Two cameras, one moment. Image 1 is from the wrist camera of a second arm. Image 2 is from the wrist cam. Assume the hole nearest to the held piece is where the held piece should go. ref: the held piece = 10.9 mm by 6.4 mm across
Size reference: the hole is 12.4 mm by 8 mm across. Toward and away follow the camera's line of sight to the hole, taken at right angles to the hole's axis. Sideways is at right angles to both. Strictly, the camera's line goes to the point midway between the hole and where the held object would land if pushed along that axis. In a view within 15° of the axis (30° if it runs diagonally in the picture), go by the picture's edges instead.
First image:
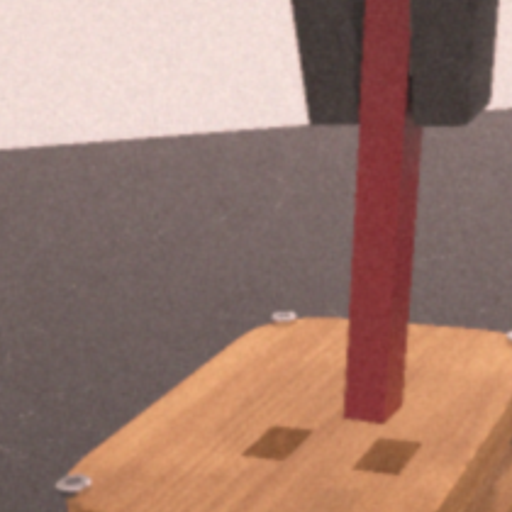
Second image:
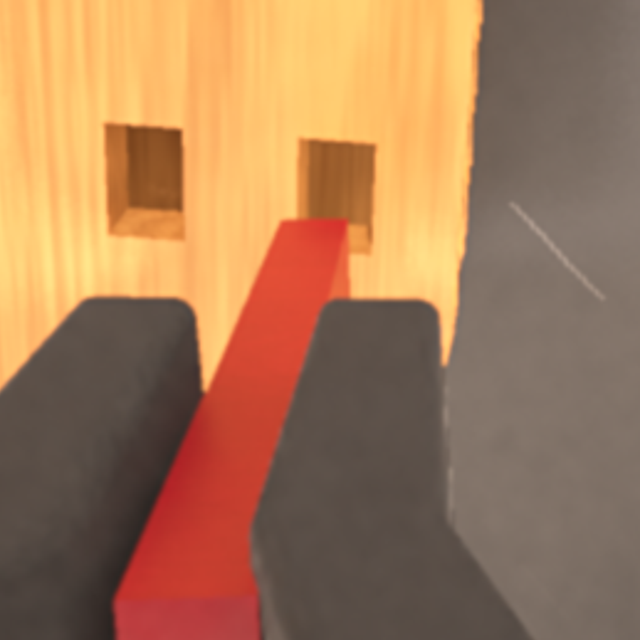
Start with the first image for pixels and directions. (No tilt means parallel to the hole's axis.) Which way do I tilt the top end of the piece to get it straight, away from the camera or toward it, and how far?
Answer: Toward the camera, 6 degrees

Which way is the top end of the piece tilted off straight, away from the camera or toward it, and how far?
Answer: Away from the camera, 6 degrees

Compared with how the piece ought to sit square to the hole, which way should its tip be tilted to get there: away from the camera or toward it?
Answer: Away from the camera

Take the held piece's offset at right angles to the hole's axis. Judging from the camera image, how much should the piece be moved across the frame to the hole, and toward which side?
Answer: 1.9 mm toward the right

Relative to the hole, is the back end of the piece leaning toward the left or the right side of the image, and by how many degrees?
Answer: Toward the right side, 6 degrees

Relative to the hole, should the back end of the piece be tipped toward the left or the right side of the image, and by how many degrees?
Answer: Toward the left side, 6 degrees

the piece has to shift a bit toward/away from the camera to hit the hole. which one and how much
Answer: away, 3.8 mm
